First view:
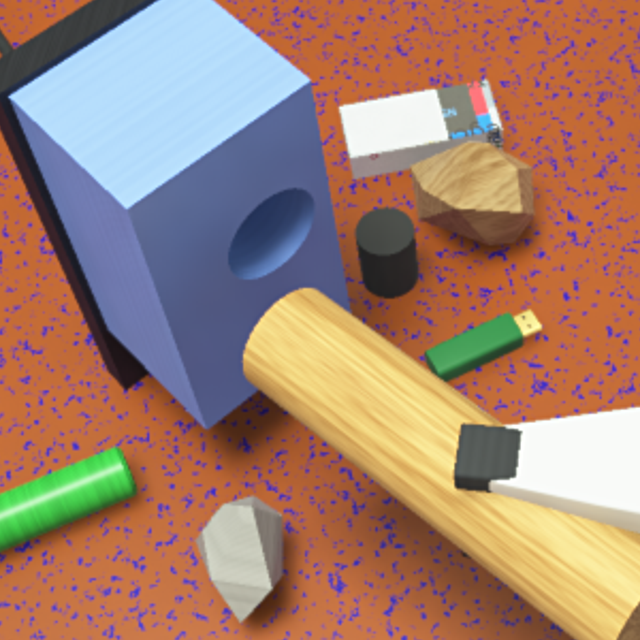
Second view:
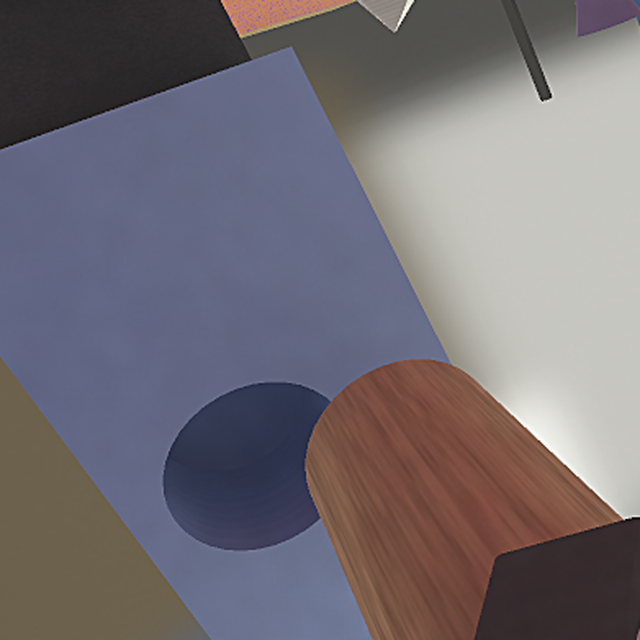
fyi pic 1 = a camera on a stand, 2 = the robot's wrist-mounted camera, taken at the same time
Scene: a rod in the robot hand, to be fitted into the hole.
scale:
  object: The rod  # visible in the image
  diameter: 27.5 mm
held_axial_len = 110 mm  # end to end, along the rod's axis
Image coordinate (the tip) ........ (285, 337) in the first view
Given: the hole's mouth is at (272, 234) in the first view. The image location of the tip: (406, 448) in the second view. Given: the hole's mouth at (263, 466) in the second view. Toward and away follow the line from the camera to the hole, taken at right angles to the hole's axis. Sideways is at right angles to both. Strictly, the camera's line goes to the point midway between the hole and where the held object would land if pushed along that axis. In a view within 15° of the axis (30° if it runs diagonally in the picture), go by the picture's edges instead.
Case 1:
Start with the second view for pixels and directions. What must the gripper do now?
Swing the rod's tail end 3° right and 5° up in the image, pivoting on its tip. Move the rod 15 mm left and 8 mm down in the image. Then push it straight in.
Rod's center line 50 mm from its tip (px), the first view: (437, 452)
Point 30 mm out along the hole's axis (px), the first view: (350, 304)
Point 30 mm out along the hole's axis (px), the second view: (306, 541)
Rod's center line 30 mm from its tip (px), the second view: (481, 553)
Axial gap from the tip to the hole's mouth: 25 mm
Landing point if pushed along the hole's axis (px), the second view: (357, 402)
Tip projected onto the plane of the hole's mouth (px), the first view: (220, 275)
